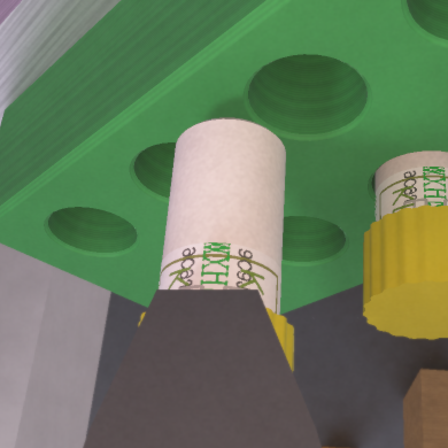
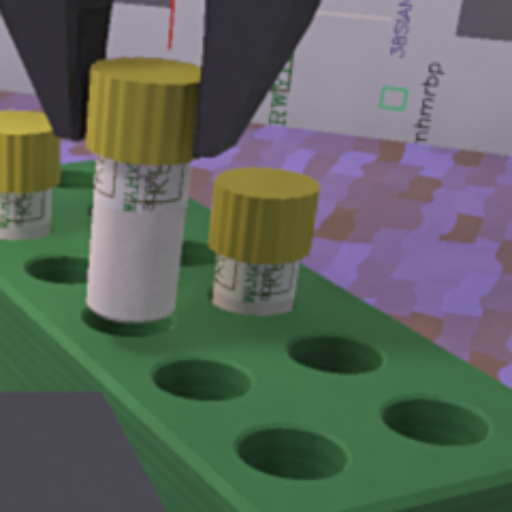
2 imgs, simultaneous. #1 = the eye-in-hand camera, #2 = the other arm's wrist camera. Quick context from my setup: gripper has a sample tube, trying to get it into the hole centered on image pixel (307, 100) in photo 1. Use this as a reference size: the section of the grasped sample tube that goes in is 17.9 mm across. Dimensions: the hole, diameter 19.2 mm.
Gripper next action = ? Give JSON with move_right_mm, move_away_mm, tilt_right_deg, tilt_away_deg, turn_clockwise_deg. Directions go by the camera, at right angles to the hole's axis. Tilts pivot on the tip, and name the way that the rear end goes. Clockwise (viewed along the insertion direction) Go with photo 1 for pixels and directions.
{"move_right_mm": 11.7, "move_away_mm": -4.3, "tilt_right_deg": -1, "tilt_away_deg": -1, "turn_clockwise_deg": 0}
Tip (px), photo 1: [231, 149]
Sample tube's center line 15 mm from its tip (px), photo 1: [224, 228]
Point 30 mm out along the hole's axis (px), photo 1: [299, 262]
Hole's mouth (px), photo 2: [128, 317]
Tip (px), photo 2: [130, 307]
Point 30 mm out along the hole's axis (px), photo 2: [137, 178]
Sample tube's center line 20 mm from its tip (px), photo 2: [139, 210]
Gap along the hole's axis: 7.4 mm
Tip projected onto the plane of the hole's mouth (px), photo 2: [128, 341]
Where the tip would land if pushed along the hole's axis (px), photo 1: [234, 113]
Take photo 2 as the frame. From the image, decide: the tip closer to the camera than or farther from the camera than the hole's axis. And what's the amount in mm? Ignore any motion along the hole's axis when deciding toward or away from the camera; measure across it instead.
12.5 mm closer
